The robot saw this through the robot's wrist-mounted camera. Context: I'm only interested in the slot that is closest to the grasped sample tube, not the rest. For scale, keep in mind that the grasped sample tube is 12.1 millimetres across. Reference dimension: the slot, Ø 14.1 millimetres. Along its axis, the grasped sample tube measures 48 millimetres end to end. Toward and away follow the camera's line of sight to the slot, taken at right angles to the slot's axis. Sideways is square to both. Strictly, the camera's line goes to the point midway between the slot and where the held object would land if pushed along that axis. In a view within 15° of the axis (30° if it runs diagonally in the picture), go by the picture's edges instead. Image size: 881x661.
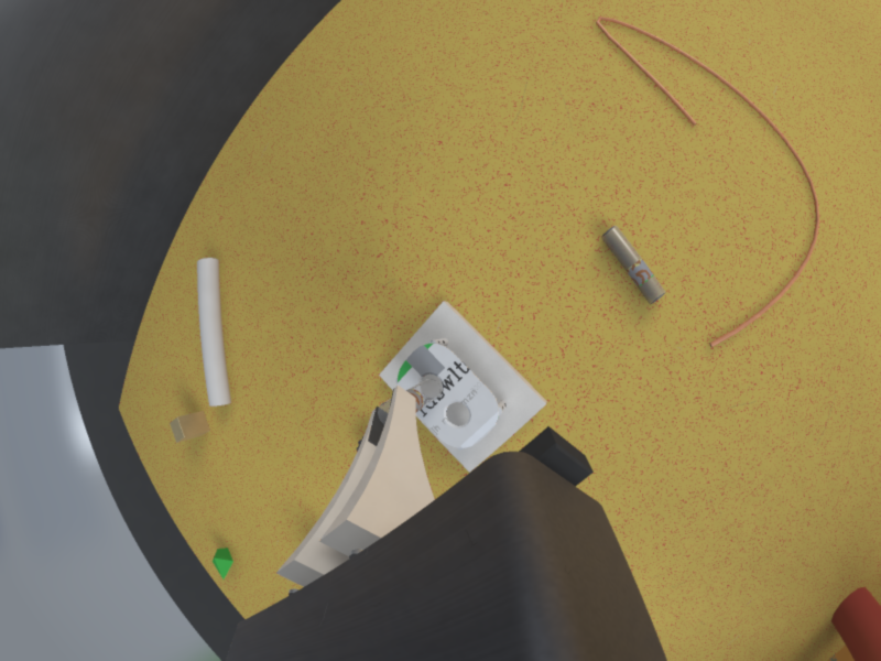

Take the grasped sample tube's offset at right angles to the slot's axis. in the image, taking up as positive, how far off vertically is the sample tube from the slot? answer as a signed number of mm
-1 mm

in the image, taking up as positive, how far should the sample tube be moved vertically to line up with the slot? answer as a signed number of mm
+1 mm

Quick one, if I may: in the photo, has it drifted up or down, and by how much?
Down, 1 mm

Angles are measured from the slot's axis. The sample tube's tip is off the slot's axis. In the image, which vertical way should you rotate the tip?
Down

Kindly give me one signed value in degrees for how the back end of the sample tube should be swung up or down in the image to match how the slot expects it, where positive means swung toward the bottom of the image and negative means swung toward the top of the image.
-2.9°

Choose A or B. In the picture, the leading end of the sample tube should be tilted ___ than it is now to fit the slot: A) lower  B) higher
A

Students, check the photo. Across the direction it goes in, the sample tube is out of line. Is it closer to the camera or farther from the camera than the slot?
Closer

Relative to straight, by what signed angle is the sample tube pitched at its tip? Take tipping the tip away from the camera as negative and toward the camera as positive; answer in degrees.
+2.9°
